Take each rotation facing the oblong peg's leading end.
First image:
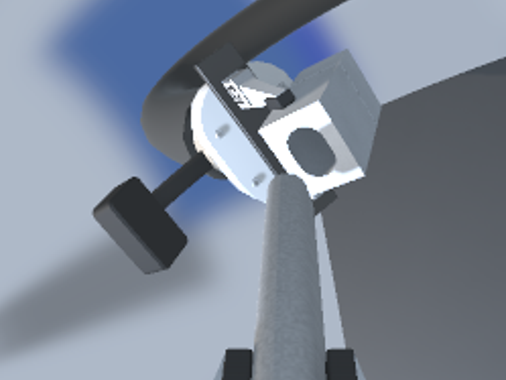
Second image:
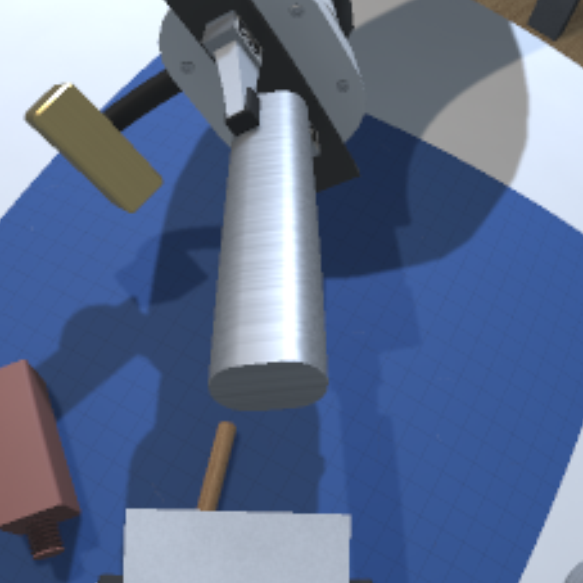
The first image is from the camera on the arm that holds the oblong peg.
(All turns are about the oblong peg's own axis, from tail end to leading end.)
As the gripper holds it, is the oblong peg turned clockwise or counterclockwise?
Clockwise

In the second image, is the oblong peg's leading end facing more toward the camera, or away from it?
Toward
